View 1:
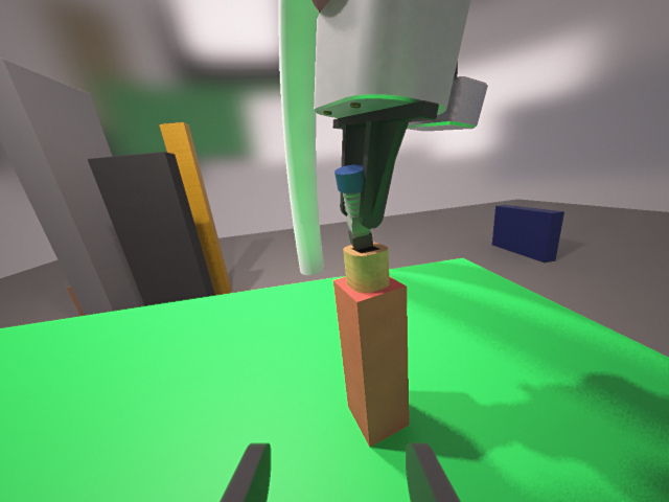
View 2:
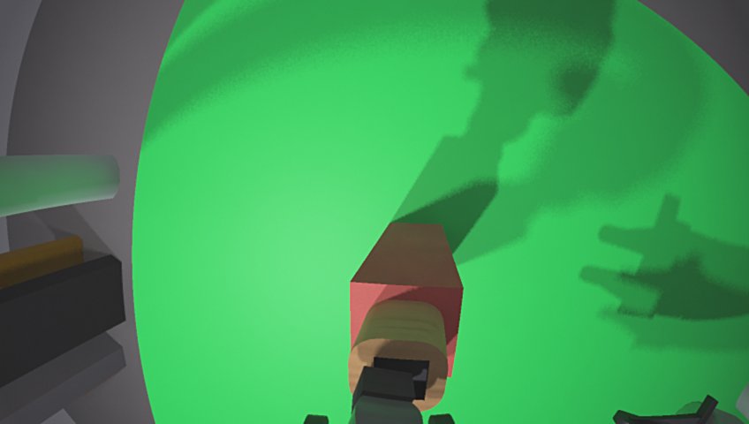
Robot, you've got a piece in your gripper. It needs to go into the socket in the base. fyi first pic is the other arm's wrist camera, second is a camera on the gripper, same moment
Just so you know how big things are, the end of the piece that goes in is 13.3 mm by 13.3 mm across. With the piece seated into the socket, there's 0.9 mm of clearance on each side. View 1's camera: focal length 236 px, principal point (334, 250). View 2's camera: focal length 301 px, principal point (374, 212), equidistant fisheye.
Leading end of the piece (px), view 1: (361, 244)
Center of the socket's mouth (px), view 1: (365, 248)
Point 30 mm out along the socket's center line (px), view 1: (362, 204)
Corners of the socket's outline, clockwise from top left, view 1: (350, 248), (369, 244), (381, 249), (361, 253)
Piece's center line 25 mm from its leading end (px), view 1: (356, 210)
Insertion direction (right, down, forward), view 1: [0.11, 0.95, 0.30]
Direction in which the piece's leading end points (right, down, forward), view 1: [0.19, 0.85, 0.48]
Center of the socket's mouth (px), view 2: (400, 379)
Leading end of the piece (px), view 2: (381, 384)
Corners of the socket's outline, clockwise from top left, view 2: (373, 356), (429, 360), (424, 400), (373, 396)
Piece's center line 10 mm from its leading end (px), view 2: (382, 412)
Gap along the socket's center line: 2.3 mm
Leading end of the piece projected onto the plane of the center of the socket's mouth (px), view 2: (382, 379)
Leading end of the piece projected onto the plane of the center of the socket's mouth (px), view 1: (361, 247)
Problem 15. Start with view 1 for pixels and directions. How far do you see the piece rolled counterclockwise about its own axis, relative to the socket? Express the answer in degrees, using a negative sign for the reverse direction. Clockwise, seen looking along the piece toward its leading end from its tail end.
-15
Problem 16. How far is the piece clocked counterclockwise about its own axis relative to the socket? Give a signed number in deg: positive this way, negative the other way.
-15
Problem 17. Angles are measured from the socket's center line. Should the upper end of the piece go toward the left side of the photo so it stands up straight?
No
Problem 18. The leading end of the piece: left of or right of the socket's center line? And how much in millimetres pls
Left, 2.6 mm
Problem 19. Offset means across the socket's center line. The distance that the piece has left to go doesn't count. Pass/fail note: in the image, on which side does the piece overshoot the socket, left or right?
Left
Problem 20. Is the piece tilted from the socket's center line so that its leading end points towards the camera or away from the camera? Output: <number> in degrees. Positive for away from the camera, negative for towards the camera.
12
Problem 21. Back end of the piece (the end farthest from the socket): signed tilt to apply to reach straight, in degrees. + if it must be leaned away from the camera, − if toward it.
12°
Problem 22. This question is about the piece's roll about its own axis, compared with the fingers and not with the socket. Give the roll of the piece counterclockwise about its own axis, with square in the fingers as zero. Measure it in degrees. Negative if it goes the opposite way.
-15
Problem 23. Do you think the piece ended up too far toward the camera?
No
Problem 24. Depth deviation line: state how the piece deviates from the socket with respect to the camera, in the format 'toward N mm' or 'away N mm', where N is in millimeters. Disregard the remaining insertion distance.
away 4.3 mm
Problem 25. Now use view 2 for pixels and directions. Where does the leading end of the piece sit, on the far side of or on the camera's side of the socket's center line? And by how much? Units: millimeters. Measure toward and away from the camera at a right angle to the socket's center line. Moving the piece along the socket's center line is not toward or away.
Far side, 0.7 mm
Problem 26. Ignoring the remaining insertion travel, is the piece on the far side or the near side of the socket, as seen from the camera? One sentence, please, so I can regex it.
It is on the far side.
